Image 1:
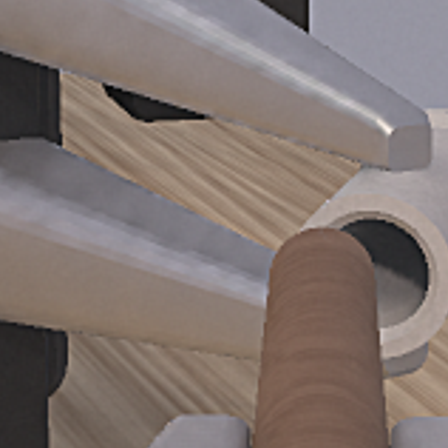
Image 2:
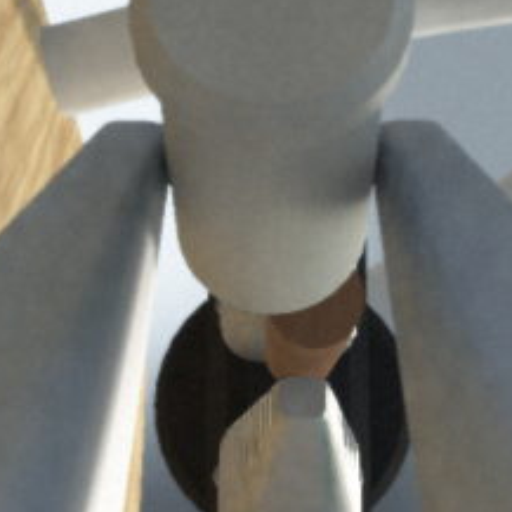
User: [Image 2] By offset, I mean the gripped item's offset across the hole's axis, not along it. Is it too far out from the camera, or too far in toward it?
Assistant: Too far in toward the camera, 1 mm.
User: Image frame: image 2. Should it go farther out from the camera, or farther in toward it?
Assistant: Farther out from the camera, 1 mm.
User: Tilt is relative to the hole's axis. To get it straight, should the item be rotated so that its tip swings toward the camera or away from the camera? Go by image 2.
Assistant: Away from the camera
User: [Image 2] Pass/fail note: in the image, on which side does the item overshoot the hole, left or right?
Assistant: Right
